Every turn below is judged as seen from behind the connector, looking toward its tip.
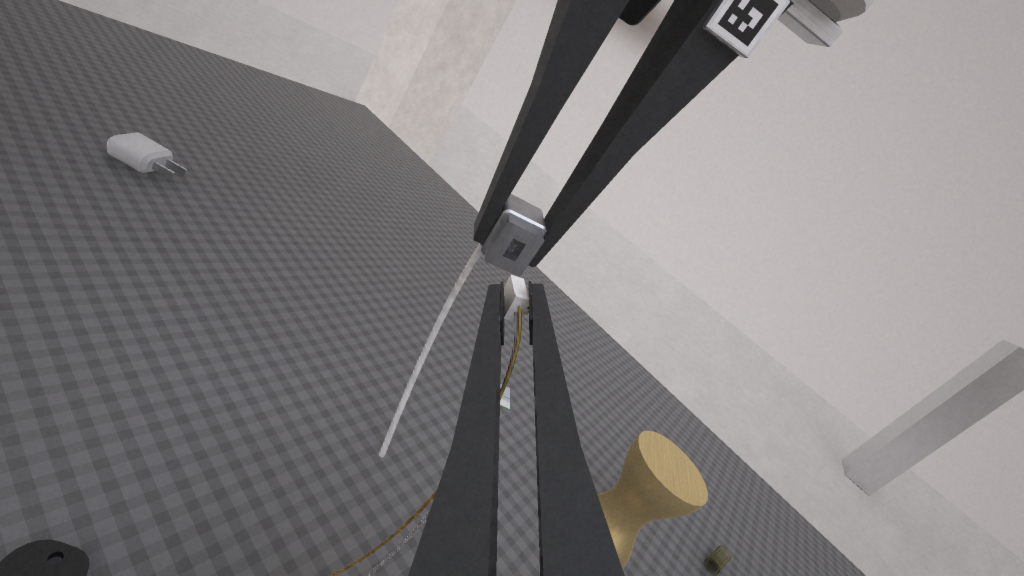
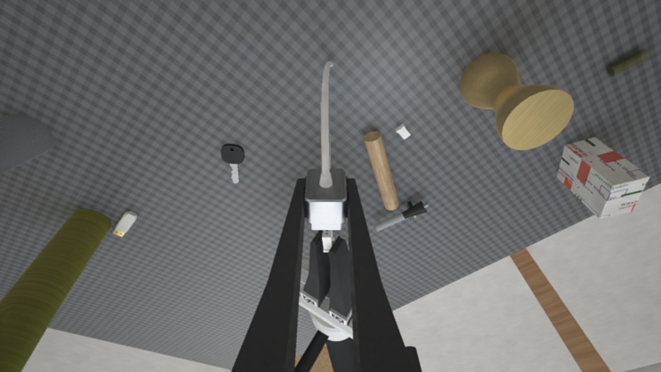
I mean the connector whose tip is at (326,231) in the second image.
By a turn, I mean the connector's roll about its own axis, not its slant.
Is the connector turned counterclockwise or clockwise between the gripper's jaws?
Clockwise
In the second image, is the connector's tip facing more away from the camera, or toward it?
Toward
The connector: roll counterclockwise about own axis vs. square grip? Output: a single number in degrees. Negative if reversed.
-27
